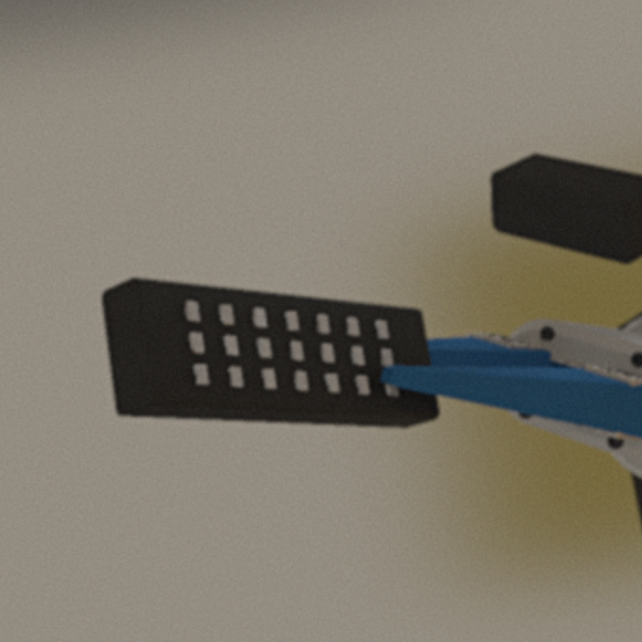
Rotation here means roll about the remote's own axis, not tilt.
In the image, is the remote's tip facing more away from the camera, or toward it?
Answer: toward
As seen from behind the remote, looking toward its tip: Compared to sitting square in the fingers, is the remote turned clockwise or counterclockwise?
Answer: clockwise
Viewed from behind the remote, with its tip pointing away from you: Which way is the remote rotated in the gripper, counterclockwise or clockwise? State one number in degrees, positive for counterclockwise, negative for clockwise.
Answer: -29.5
